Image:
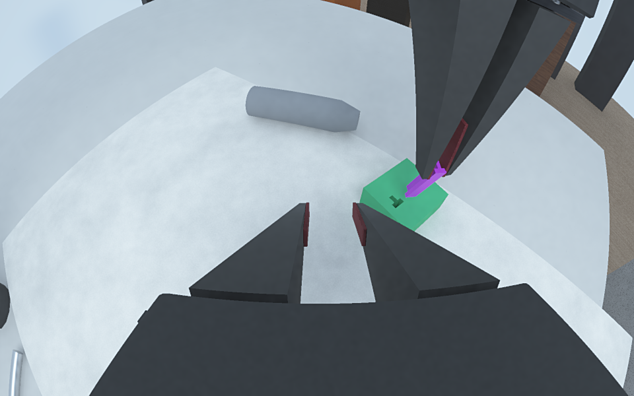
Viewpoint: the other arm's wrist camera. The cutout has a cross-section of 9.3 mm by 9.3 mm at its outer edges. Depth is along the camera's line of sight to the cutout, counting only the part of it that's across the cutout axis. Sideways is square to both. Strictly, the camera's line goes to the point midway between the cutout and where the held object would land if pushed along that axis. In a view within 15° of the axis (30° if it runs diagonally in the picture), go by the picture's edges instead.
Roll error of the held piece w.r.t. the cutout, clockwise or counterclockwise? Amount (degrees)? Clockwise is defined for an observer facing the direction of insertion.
28° clockwise

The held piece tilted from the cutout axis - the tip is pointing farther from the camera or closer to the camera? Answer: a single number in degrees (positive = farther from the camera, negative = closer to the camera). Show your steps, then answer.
Tip at [409, 191]
30 mm back along its center line: [431, 172]
If it were straight, that would be at [422, 162]
The difference has a component of 3.5 px closer to the camera
At about 1.12 px/mm, that's 3.5 / 1.12 = 3.1 mm
Its tail end leans asin(3.1 / 30) = 6° that way, so its tip points farther from the camera
Final answer: 6

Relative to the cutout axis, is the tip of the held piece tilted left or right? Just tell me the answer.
left

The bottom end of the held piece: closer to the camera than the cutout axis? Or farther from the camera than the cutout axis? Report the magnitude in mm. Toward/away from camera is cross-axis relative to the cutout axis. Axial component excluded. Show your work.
Tip at [409, 191], cutout at [395, 200]
Gap along the axis ≈ 9.3 mm
Pushed straight in, it lands at [405, 199]
Its miss has a component of 6.0 px farther from the camera
Scale that way ≈ 1.1 px/mm
Offset = 6.0 / 1.1 = 5.5 mm
Final answer: 5.5 mm farther
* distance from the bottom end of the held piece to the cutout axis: 8.3 mm
